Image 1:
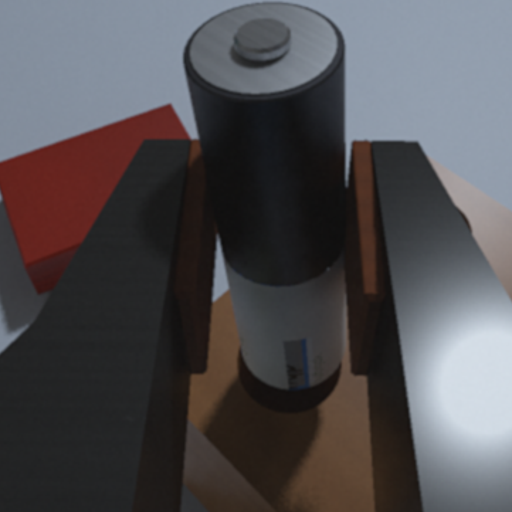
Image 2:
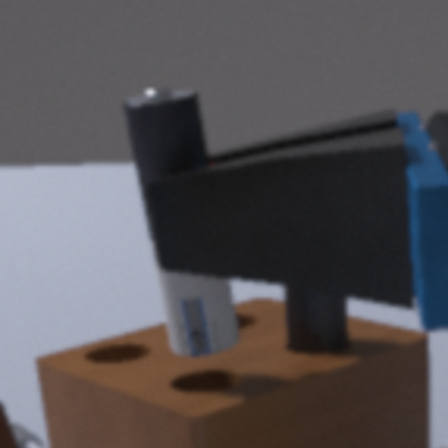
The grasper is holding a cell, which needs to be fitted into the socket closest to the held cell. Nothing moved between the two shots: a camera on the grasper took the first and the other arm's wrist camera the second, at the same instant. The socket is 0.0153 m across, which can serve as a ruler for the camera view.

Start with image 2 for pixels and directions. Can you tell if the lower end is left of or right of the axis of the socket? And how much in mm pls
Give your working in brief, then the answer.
Lower end at (206, 344), socket at (206, 381)
Gap along the axis ≈ 7.9 mm
Pushed straight in, it lands at (209, 380)
Its miss has a component of 3.7 px right
Scale that way ≈ 4.78 px/mm
Offset = 3.7 / 4.78 = 0.8 mm
Answer: 0.8 mm right

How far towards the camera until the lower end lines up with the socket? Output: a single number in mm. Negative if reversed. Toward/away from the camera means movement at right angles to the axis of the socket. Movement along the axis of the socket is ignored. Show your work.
Image 2: lower end at (206, 344), socket at (206, 381)
Image 1: lower end at (293, 342), socket at (289, 362)
Let g be the gap along the axis, d the offset away from image 2's camera, and s the offset to the right in image 2
s ≈ 0.8 mm
In image 2 it looks 7.6 mm out along the axis: 0.95 g + 0.31 d = 7.6
In image 1 it looks 0.5 mm across the axis (right is positive): 0.98 d + 0.2 s = 0.5
Solving: g = 7.9 mm, d = 0.3 mm
Answer: 0.3

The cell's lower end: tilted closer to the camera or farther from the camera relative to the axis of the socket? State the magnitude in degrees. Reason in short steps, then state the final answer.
If it were straight, the cell would be seen about 74° from end-on
It's seen about 70° from end-on
Its tail end leans 74 - 70 = 4° closer to the camera, so its lower end points farther from the camera
Answer: 4° farther

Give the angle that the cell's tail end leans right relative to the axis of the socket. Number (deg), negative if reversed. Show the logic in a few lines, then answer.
Lower end at (206, 344)
50 mm back along its center line: (159, 96)
If it were straight, that would be at (182, 92)
The difference has a component of 22.3 px left
At about 5.34 px/mm, that's 22.3 / 5.34 = 4.2 mm
Its tail end leans asin(4.2 / 50) = 5° that way, so its lower end points right
Answer: -5

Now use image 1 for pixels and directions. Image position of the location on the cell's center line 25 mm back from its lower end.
(281, 226)

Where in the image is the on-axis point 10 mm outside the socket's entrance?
(290, 330)

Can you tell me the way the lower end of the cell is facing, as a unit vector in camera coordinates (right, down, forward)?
[0.07, 0.69, 0.72]

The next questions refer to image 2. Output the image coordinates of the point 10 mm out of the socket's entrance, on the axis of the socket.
(201, 335)

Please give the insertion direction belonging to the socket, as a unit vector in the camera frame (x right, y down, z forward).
[0.04, 0.93, 0.38]

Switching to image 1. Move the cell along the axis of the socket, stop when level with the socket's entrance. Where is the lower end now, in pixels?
(292, 366)

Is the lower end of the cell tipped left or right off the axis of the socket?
right

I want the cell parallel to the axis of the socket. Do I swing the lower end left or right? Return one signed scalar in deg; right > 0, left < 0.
-4
